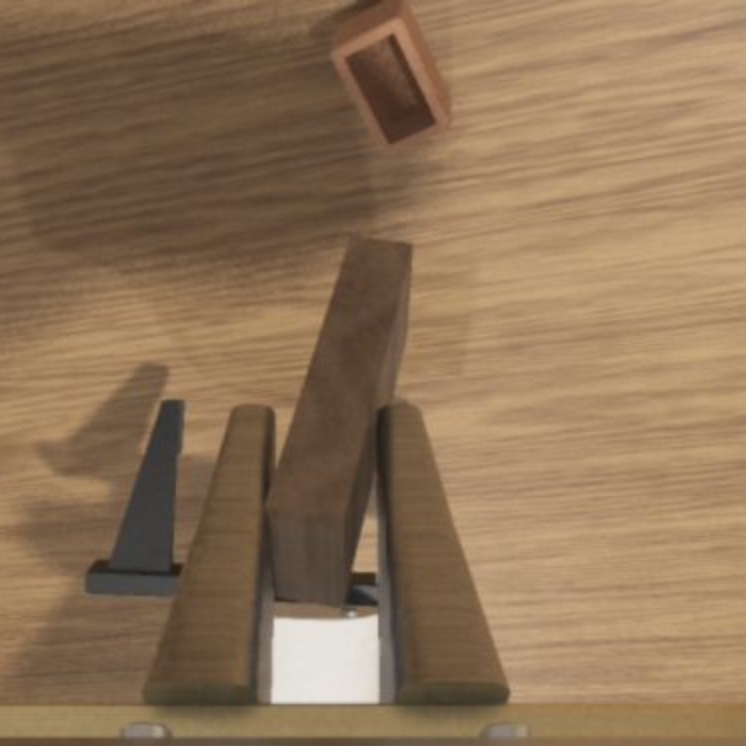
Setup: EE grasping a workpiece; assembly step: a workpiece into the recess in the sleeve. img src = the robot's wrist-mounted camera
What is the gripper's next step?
Swing the workpiece's tail end 6° to the right and 4° nearer to the camera, pivoting on its leading end. Turn it 29° anticlockwise, as seen from its tail end. Shift the workpiece 1.9 mm to the left and 1.2 mm nearer to the camera. Then push it straight in.
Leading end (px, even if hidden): (380, 285)
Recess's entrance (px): (391, 91)
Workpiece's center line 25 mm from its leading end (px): (349, 399)
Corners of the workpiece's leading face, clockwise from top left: (356, 237), (408, 243), (403, 330), (355, 324)
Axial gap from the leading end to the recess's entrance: 63.1 mm
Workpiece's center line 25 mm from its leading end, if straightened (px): (369, 392)
